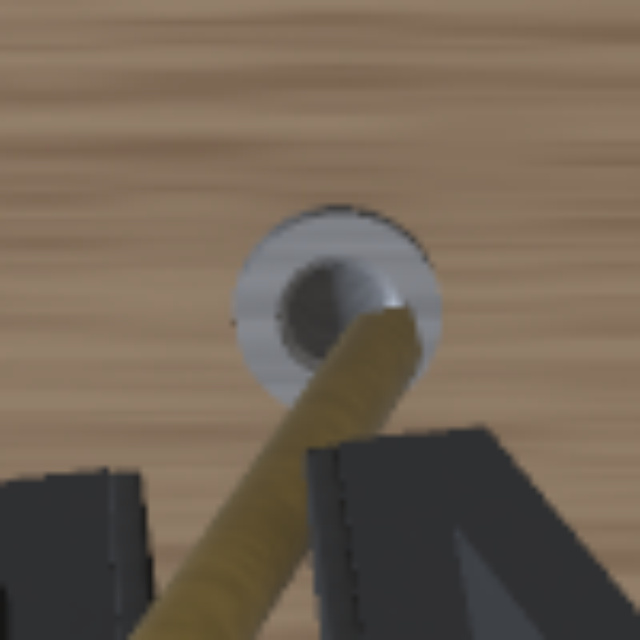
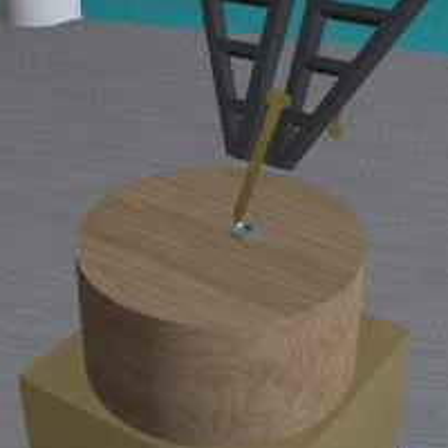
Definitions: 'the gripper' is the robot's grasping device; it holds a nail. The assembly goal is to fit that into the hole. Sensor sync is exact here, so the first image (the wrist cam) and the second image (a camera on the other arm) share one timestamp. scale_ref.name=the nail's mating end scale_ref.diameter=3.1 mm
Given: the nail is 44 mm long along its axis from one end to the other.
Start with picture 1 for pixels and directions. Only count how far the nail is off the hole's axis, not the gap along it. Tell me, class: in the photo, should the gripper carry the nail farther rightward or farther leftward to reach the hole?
It should carry it farther leftward.

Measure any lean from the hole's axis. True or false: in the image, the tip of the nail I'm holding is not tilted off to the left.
True

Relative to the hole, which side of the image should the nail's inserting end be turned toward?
Left

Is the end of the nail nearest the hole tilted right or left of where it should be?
right
